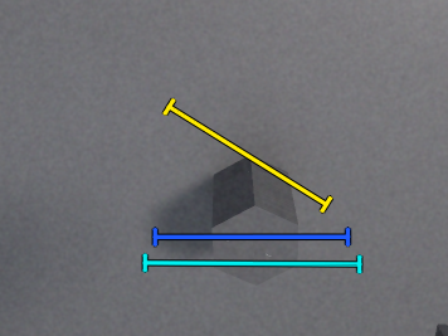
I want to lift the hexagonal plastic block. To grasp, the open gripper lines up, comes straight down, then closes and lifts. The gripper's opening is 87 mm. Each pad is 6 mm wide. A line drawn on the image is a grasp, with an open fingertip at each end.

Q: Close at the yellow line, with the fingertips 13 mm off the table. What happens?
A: A finger catches its edge, and pushes it aside.
